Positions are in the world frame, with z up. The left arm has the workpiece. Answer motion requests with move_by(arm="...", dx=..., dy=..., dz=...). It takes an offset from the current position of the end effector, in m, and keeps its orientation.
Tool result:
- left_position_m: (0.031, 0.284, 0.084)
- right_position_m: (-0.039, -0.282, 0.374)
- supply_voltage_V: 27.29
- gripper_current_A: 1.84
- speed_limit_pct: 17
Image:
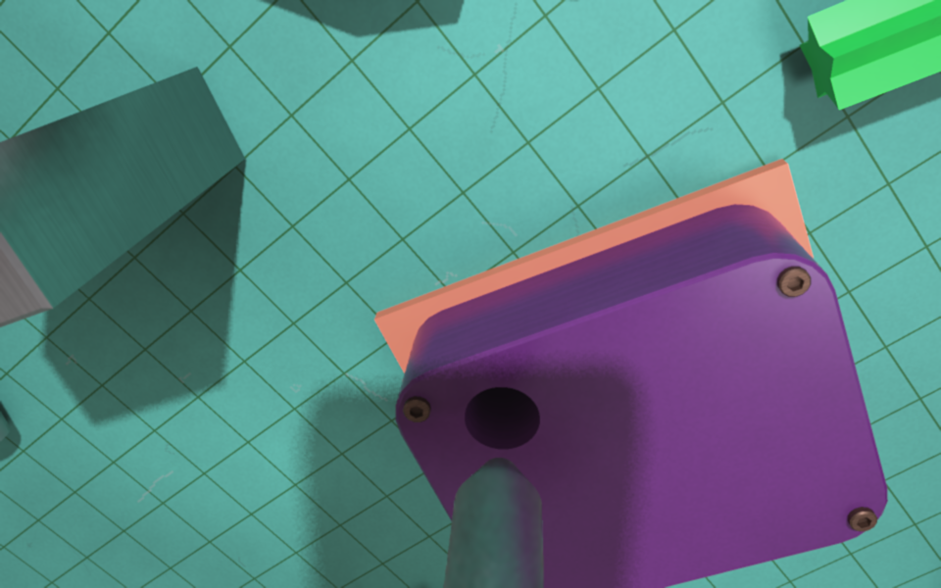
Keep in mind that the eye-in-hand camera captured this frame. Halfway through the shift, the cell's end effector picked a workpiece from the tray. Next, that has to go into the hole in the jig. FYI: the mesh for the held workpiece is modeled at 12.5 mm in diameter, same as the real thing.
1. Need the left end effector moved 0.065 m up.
move_by(arm="left", dx=0.000, dy=0.000, dz=0.065)

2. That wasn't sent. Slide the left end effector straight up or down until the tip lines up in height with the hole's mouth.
move_by(arm="left", dx=0.000, dy=0.000, dz=-0.013)
